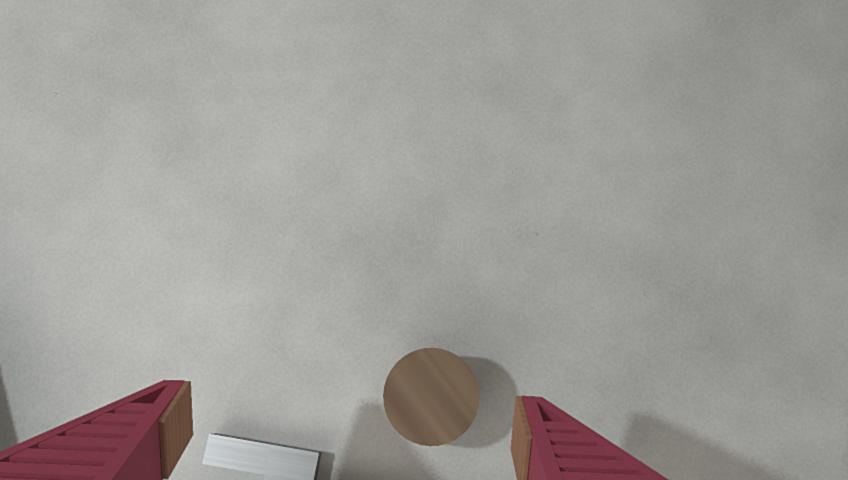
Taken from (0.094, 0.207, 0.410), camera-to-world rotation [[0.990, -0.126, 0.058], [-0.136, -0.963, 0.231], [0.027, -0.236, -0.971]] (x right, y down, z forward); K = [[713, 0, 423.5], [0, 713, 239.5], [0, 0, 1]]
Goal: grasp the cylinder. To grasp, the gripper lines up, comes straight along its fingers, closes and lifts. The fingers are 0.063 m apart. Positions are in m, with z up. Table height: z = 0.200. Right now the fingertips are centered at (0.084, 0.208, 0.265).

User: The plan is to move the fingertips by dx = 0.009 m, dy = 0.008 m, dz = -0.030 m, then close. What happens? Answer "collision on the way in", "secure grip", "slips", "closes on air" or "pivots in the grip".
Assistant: closes on air
